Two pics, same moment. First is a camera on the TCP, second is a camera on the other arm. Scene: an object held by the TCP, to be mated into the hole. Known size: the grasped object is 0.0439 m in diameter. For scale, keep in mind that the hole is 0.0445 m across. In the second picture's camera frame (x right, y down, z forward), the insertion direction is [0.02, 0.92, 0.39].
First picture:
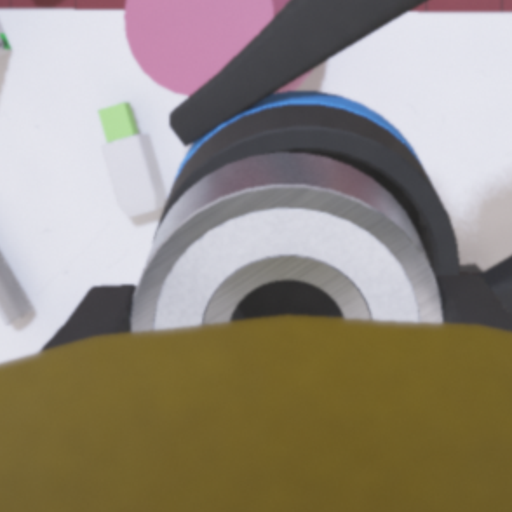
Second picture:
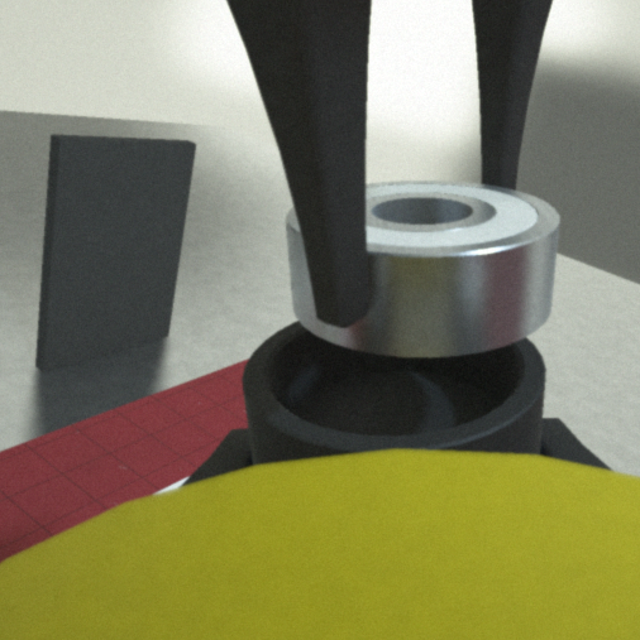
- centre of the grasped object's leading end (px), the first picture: (287, 287)
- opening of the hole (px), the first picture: (305, 277)
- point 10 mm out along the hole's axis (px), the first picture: (307, 304)
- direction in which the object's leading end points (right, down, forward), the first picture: [-0.02, -0.23, 0.97]
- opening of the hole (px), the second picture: (394, 359)
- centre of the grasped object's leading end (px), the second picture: (421, 296)
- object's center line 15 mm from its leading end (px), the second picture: (422, 211)
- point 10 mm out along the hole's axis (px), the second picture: (393, 308)
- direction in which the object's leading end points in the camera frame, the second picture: [0.00, 0.92, 0.39]
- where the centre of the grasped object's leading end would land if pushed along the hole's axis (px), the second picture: (422, 356)
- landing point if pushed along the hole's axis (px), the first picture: (286, 256)
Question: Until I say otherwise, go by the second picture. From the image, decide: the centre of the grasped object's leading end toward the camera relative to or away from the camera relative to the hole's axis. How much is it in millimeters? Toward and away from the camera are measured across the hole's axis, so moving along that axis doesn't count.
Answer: away, 0.6 mm
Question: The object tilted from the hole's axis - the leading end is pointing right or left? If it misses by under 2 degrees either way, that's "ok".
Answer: ok
